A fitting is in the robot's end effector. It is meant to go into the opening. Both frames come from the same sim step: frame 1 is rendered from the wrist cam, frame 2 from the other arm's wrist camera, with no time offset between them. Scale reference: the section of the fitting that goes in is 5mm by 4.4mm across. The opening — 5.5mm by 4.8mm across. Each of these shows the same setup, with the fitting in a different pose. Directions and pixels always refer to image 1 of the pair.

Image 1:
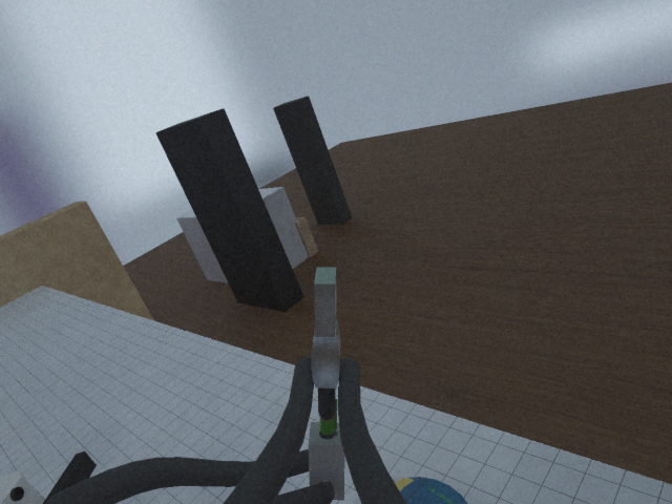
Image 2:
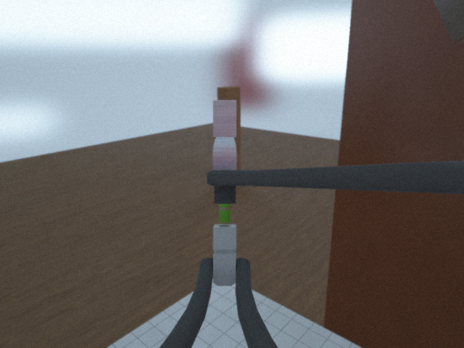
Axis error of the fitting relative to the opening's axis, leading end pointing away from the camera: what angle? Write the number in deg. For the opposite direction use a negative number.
0

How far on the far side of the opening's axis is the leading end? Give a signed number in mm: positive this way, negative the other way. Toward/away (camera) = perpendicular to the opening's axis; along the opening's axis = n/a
0.0

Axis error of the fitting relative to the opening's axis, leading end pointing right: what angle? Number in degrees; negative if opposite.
0
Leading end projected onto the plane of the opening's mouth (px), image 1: x=327, y=433
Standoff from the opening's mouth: 1.6 mm

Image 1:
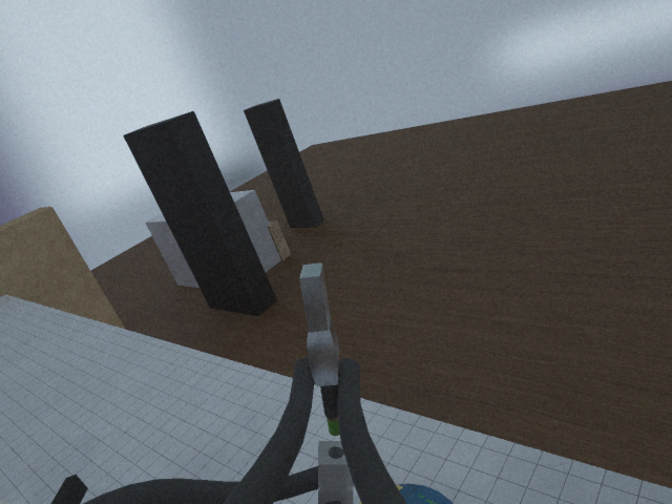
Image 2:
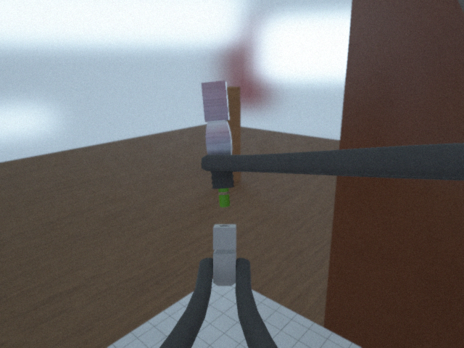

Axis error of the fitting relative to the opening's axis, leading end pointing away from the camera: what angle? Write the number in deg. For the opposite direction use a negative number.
-4

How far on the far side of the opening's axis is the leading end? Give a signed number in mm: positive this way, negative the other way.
0.0

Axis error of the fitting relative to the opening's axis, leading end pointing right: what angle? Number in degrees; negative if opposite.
8
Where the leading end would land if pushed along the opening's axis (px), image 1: x=335, y=452
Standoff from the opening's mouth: 8.3 mm
